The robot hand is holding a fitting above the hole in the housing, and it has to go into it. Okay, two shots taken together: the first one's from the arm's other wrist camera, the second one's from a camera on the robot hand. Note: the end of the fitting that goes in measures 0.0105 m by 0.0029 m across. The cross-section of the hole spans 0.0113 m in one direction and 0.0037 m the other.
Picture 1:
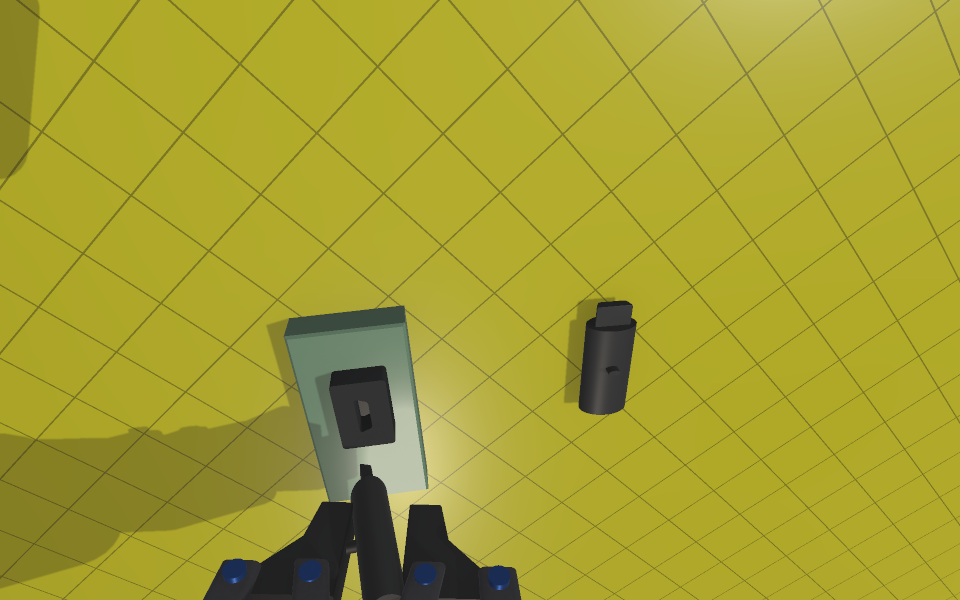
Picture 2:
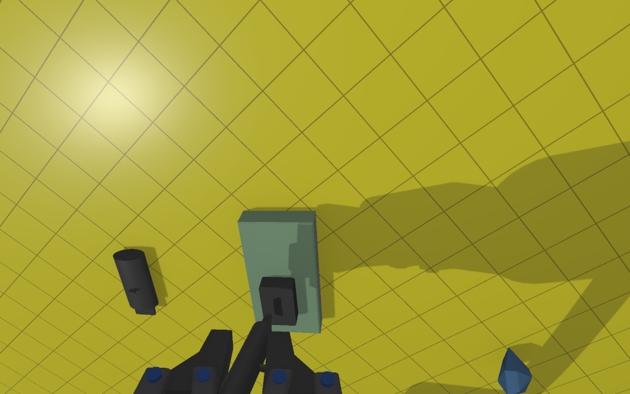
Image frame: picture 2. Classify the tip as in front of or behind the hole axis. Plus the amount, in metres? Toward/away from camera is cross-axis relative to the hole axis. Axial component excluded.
0.007 m in front

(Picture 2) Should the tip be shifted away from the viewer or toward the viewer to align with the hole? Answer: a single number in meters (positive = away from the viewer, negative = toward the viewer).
0.007

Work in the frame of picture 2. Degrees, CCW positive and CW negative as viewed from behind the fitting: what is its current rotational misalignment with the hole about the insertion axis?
-7.0°

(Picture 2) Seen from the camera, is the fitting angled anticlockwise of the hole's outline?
No

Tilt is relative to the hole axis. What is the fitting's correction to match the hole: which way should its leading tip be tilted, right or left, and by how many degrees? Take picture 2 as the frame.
Left, 8.9 degrees

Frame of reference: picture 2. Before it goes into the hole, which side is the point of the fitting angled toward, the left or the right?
It's angled toward the right.
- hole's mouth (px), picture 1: (363, 415)
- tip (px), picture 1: (365, 477)
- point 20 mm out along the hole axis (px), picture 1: (359, 471)
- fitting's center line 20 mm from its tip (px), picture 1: (376, 544)
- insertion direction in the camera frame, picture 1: [-0.12, -0.49, 0.86]
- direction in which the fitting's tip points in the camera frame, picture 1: [-0.28, -0.49, 0.83]
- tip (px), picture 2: (268, 322)
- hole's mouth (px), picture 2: (277, 306)
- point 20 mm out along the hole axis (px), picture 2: (268, 344)
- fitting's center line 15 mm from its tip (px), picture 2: (253, 353)
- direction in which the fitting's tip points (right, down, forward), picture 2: [0.26, -0.45, 0.86]
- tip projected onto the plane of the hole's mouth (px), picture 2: (275, 294)
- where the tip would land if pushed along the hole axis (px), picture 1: (368, 434)
